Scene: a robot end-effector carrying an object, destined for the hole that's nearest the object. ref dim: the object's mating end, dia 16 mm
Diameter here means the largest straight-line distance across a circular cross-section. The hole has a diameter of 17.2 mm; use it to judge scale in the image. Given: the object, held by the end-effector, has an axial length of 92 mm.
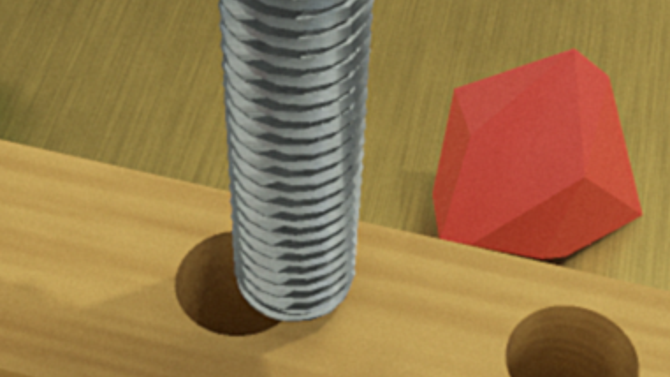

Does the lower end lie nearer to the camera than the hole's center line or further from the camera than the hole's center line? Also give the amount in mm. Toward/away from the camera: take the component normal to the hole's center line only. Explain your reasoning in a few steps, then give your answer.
Lower end at (294, 274), hole at (238, 282)
Gap along the axis ≈ 2.6 mm
Pushed straight in, it lands at (294, 286)
Its miss has a component of 5.5 px nearer to the camera
Scale that way ≈ 6.17 px/mm
Offset = 5.5 / 6.17 = 0.9 mm
Final answer: nearer, 0.9 mm
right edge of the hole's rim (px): (302, 280)
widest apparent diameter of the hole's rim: 128 px
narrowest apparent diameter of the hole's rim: 105 px
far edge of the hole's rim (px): (237, 230)
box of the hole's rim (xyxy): [174, 230, 302, 336]
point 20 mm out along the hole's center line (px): (233, 189)
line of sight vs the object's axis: 35°
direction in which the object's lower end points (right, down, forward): [0.00, 0.57, 0.82]
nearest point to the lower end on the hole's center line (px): (238, 270)
